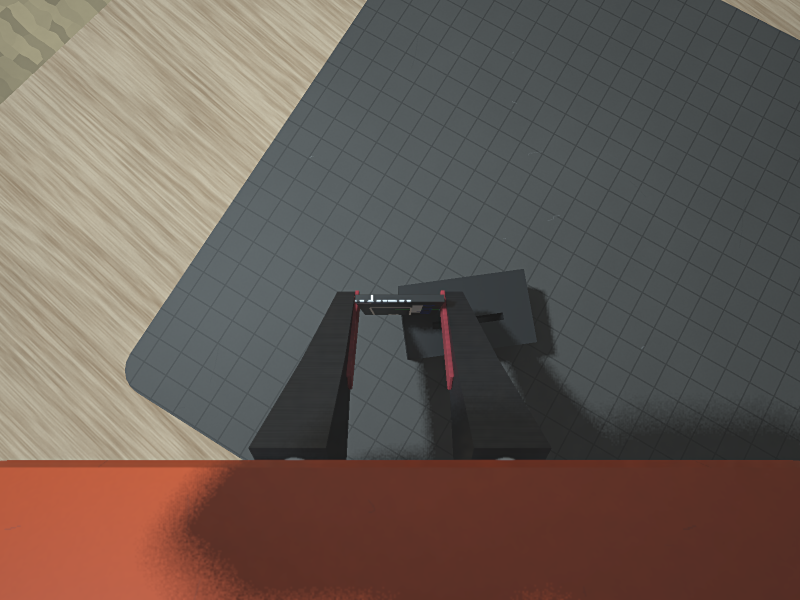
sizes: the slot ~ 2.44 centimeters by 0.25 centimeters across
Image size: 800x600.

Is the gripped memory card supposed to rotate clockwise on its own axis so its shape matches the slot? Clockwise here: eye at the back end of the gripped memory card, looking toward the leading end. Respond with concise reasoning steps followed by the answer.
Across its leading end, its midline runs from [365, 311] to [435, 311]
Matched to the slot, that would run from [365, 316] to [434, 307]
So it's rolled about 8° clockwise
Final answer: No

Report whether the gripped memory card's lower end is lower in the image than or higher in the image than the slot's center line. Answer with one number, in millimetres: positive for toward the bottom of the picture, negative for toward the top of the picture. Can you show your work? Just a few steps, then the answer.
Leading end at [400, 311], slot at [468, 320]
Gap along the axis ≈ 0.2 mm
Pushed straight in, it lands at [400, 311]
Its miss has a component of 9.1 px toward the top of the picture
Scale that way ≈ 2.92 px/mm
Offset = 9.1 / 2.92 = 3.1 mm
Final answer: -3.1

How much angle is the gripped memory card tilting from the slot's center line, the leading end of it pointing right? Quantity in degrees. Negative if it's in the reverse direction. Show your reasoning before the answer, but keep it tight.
Leading end at [400, 311]
30 mm back along its center line: [399, 299]
If it were straight, that would be at [400, 300]
The difference has a component of 0.3 px left
At about 3.68 px/mm, that's 0.3 / 3.68 = 0.1 mm
Its back end leans asin(0.1 / 30) = 0° that way
Final answer: 0

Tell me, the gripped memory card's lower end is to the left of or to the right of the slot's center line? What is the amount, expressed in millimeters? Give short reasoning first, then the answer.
Leading end at [400, 311], slot at [468, 320]
Gap along the axis ≈ 0.2 mm
Pushed straight in, it lands at [400, 311]
Its miss has a component of 68.0 px left
Scale that way ≈ 2.92 px/mm
Offset = 68.0 / 2.92 = 23.3 mm
Final answer: 23.3 mm left
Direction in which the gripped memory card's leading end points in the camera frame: [0.00, 0.14, 0.99]
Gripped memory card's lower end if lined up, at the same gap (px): [468, 320]
